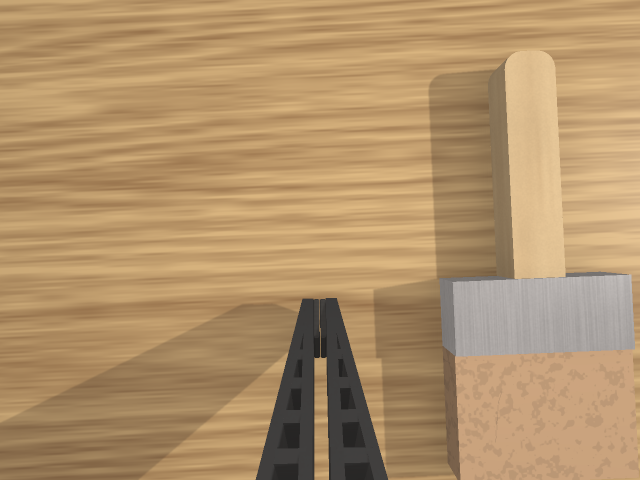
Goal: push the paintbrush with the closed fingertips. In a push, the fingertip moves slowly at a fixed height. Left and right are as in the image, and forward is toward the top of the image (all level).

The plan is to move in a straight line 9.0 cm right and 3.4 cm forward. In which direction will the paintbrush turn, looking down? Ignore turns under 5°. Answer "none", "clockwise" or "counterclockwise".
clockwise
